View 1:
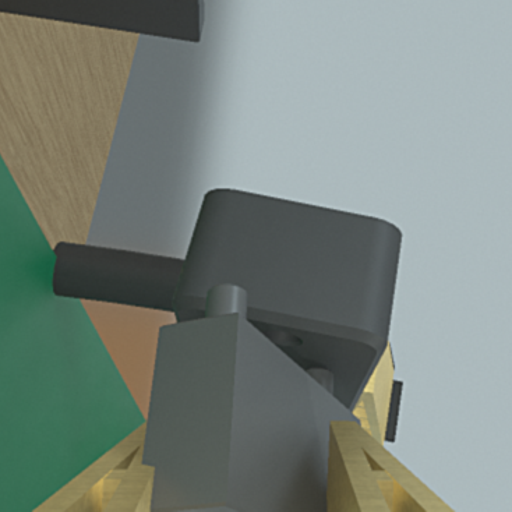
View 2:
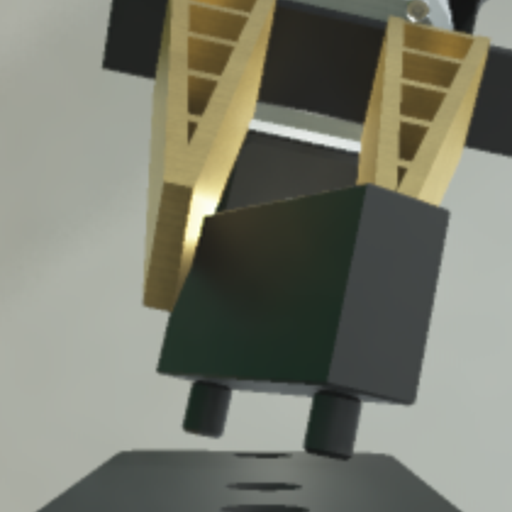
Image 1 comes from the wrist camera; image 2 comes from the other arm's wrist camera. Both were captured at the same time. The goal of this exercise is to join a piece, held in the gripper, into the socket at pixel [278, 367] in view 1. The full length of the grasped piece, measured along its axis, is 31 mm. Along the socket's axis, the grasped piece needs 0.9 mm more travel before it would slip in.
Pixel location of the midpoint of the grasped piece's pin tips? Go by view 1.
[277, 335]
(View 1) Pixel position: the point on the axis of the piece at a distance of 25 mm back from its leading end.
[272, 499]
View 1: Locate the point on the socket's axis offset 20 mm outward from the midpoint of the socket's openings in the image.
[254, 478]
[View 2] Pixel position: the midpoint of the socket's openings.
[263, 468]
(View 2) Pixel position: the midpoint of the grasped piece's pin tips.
[258, 445]
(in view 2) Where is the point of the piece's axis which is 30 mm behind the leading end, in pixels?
[306, 217]
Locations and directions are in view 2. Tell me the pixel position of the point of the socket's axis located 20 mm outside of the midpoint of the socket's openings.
[269, 285]
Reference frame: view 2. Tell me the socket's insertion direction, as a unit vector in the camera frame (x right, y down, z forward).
[-0.02, 0.99, -0.14]
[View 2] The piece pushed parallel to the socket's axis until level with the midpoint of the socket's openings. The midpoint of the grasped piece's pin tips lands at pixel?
[257, 452]
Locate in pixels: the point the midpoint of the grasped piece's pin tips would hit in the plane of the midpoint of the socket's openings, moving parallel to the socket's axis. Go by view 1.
[278, 330]
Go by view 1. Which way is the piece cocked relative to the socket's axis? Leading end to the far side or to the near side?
Far side
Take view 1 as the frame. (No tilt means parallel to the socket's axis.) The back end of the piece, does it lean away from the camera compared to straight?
No
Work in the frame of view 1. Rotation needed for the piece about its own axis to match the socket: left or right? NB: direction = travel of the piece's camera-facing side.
Right
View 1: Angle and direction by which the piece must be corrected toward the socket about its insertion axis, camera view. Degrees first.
26° clockwise
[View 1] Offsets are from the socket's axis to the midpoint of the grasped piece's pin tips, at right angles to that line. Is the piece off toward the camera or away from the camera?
toward the camera
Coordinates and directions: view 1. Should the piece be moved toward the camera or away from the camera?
away from the camera
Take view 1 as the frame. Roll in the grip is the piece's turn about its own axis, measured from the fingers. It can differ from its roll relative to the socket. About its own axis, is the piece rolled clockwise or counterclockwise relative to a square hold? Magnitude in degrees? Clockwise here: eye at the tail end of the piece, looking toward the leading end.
Counterclockwise, 26°
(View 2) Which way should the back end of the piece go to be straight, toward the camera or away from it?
Toward the camera, by 5°.
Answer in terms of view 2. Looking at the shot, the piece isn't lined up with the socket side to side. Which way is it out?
Left
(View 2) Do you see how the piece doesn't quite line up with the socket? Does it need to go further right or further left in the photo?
It needs to go further right.
